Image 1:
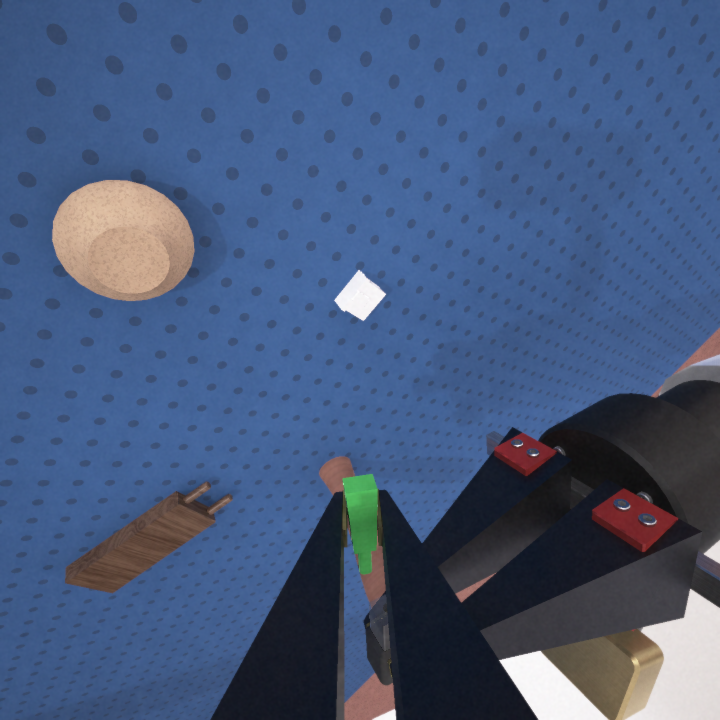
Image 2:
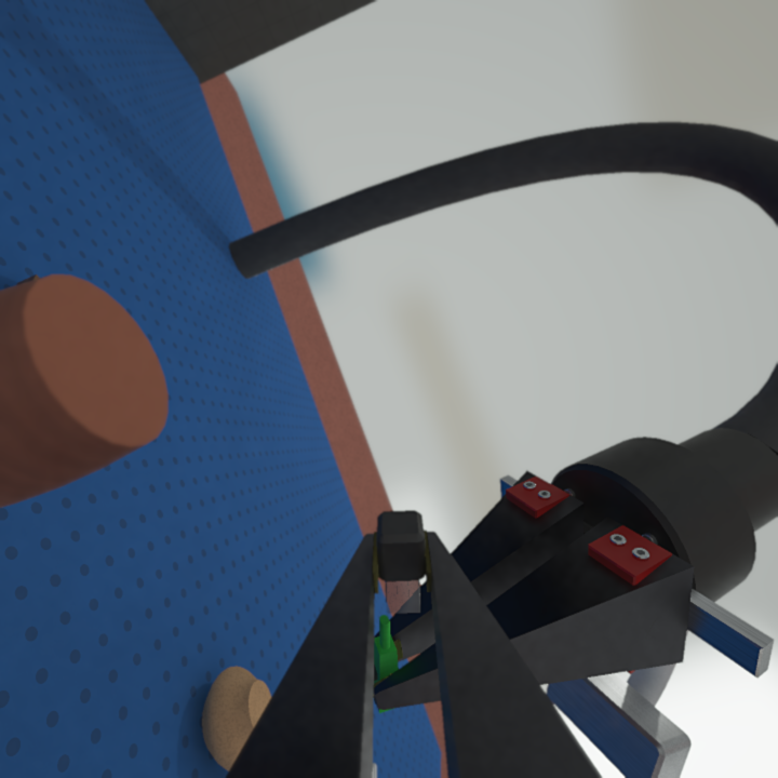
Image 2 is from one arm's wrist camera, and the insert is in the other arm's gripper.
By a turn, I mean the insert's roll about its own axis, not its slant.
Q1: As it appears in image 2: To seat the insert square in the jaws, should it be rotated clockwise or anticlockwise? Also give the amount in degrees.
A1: anticlockwise, 8.3 degrees
